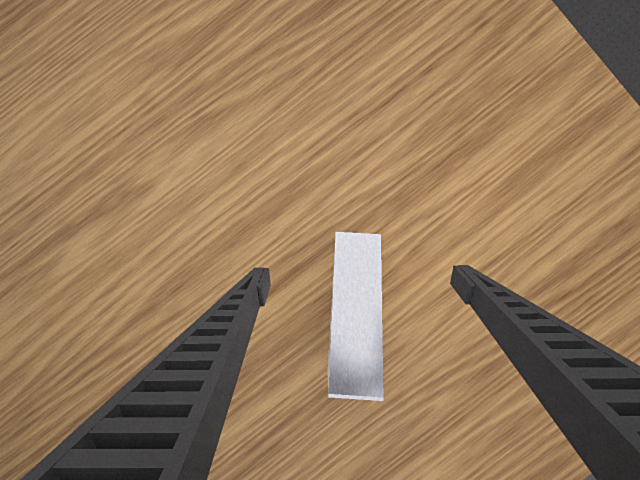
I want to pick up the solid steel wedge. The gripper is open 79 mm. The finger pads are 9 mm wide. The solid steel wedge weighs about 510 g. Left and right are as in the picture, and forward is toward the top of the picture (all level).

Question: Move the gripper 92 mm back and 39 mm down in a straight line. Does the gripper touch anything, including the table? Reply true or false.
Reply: false
